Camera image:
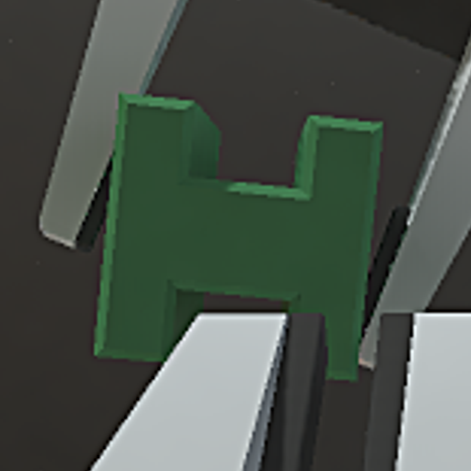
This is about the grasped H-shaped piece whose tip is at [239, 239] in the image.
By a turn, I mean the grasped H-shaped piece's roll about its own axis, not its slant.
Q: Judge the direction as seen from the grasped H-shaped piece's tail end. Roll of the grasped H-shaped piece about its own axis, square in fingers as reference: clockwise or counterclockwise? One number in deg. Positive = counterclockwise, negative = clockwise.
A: -17
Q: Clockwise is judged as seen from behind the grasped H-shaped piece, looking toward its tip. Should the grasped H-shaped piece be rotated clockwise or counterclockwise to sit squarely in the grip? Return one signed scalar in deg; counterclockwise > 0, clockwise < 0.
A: 17
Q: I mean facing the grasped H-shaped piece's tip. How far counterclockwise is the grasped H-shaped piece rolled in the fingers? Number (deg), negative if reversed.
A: 17
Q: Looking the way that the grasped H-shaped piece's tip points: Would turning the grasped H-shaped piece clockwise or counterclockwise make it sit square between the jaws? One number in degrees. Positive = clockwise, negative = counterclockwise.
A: -17
